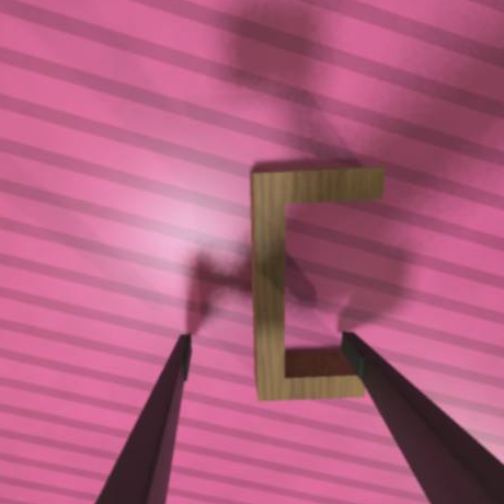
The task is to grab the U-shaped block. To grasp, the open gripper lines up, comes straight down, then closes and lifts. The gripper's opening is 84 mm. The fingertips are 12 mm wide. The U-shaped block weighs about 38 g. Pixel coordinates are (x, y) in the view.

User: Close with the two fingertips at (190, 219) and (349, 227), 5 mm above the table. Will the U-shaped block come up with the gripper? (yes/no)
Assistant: yes
